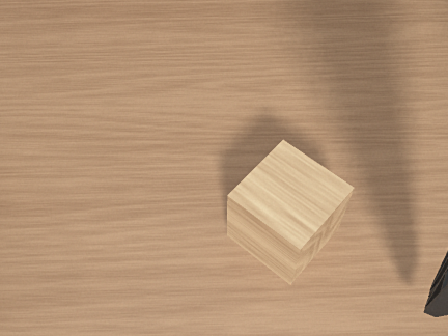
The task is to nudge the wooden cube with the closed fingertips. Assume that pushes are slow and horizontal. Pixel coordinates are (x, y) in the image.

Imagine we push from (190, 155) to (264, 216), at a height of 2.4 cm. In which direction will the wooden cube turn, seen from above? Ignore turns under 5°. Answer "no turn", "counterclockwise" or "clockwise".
counterclockwise

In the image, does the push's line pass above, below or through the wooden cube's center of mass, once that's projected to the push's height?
Below it

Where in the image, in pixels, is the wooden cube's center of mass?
(286, 213)

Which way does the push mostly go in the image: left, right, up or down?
right
